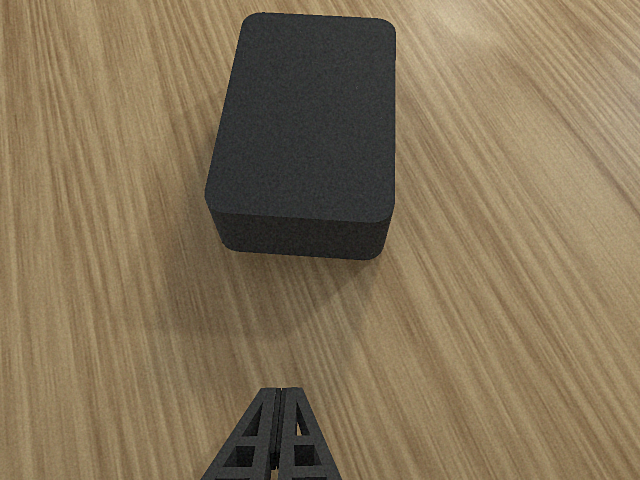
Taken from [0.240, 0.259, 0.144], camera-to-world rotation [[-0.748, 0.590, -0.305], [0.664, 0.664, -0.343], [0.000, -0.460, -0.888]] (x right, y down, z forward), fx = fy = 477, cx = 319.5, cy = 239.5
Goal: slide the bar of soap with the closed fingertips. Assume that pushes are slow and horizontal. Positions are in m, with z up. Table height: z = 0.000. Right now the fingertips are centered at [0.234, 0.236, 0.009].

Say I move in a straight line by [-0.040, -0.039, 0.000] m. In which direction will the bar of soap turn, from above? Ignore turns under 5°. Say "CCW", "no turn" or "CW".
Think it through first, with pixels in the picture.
The push goes from [282, 396] to [300, 217].
In the picture, it goes mostly up.
The center of mass is at [310, 129]. Projected to the push's height, it's at [310, 136].
The push's line passes through the center of mass.
Pushing up, through the center of mass, slides it with almost no turn.
Answer: no turn
